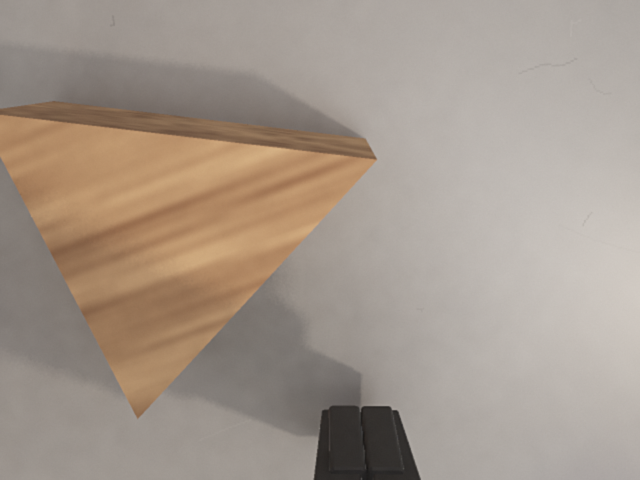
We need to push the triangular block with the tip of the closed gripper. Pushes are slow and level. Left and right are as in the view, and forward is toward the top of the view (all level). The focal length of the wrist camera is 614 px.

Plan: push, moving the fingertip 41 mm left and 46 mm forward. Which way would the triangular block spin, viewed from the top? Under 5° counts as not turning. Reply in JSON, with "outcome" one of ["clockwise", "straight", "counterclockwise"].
{"outcome": "clockwise"}
